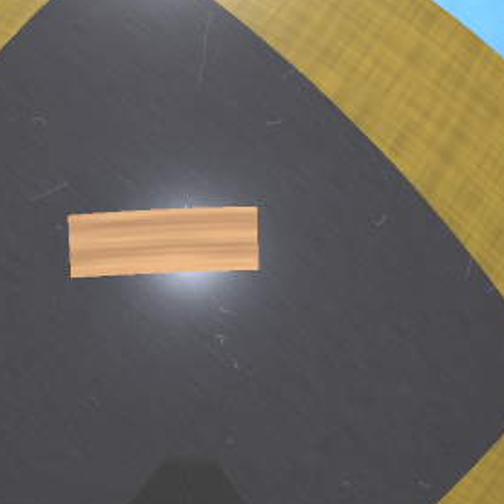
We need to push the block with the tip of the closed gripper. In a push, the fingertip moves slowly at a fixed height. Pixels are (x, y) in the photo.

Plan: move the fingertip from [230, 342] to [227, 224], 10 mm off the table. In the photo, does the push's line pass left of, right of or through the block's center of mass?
Right of it

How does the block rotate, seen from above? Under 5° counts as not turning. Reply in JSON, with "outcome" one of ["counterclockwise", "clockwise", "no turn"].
{"outcome": "counterclockwise"}
